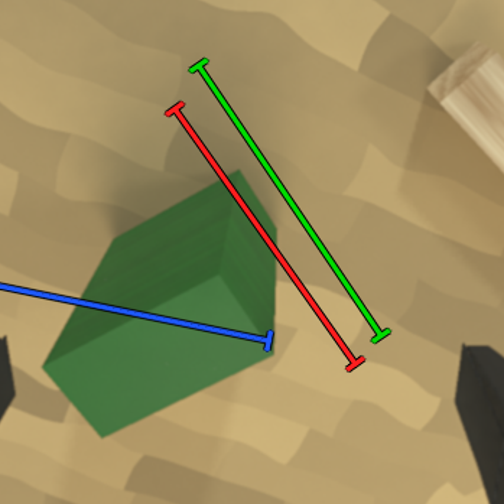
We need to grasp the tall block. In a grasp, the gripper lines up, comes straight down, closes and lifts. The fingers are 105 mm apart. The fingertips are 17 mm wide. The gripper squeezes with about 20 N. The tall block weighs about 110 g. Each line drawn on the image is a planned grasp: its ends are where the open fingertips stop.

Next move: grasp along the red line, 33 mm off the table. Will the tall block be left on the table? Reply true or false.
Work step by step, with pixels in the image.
Open fingertips: (174, 108) and (355, 363)
Way in: clear.
The fingers overlap it by 46 mm from their tips.
Width at the pads: 27 mm
Once gripped, the pads press on it head-on.
Weight: about 110 g
Center of mass: (179, 286), 26 mm horizontally from the middle of where it's gripped
The pads can hold that.
Answer: false
